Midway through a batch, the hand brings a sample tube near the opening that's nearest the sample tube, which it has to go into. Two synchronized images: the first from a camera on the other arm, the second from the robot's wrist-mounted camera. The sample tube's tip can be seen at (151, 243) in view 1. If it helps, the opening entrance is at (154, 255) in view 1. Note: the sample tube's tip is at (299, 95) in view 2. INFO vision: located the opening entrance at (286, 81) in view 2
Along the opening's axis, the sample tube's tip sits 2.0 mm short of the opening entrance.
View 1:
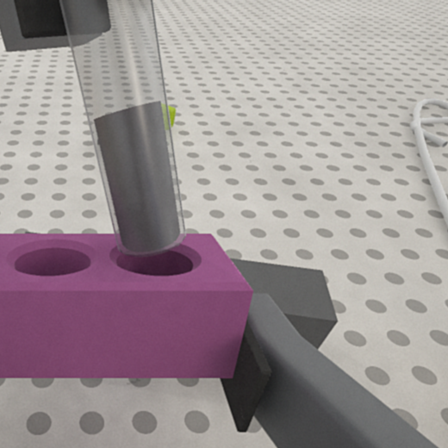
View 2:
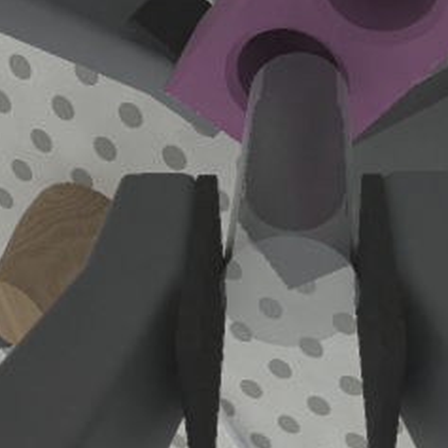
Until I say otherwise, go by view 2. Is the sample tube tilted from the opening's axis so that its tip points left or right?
left
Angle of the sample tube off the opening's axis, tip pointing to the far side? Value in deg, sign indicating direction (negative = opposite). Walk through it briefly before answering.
If it were straight, the sample tube would be seen about 38° from end-on
It's seen about 26° from end-on
Its back end leans 38 - 26 = 12° to the near side, so its tip points to the far side
So: 12
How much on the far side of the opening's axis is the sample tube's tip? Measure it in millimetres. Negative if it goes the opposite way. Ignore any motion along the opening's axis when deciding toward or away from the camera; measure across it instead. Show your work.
View 2: tip at (299, 95), opening at (286, 81)
View 1: tip at (151, 243), opening at (154, 255)
Let g be the gap along the axis, d the offset away from view 2's camera, and s the offset to the right in view 2
s ≈ 2.9 mm
In view 2 it looks 1.6 mm out along the axis: 0.6 g + 0.8 d - 0.01 s = 1.6
In view 1 it looks 2.9 mm out along the axis: 0.92 g + 0.2 d + 0.34 s = 2.9
Solving: g = 2.0 mm, d = 0.6 mm
So: 0.6
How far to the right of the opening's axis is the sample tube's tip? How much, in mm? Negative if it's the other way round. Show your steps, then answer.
Tip at (299, 95), opening at (286, 81)
Gap along the axis ≈ 2.0 mm
Pushed straight in, it lands at (301, 89)
Its miss has a component of 16.7 px right
Scale that way ≈ 5.7 px/mm
Offset = 16.7 / 5.7 = 2.9 mm
So: 2.9
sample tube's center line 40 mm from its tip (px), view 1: (117, 59)
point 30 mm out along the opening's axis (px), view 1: (166, 120)
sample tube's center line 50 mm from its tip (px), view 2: (290, 272)
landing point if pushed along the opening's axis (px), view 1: (151, 251)
